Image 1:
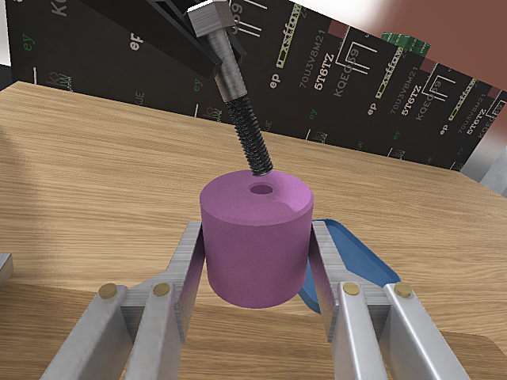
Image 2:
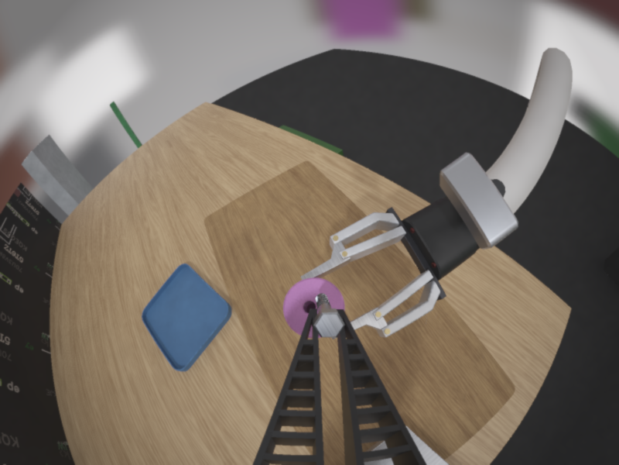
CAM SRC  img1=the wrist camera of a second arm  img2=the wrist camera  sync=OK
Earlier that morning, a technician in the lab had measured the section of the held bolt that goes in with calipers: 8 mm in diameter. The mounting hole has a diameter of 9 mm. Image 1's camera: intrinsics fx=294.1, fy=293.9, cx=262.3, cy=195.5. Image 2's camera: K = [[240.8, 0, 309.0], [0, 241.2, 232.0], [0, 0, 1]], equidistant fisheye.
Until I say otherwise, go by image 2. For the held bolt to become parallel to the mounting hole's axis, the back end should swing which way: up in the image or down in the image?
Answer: Up

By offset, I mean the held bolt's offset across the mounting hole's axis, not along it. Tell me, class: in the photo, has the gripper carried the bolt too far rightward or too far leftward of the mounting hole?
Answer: It has carried it too far rightward.

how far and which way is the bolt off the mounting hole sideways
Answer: 8.8 mm right

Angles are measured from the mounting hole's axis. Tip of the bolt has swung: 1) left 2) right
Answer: 1

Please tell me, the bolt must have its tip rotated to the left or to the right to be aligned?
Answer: To the right.

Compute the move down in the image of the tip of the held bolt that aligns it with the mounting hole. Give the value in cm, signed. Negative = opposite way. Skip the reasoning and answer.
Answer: 0.48
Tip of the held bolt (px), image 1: (263, 171)
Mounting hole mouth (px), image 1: (261, 187)
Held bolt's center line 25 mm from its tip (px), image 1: (236, 100)
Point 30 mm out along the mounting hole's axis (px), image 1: (262, 110)
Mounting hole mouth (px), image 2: (309, 306)
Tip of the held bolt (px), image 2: (321, 298)
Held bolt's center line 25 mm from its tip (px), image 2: (324, 309)
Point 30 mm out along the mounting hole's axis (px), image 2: (305, 304)
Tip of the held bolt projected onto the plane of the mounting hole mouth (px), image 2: (321, 300)
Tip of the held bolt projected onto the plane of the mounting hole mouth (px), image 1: (263, 200)
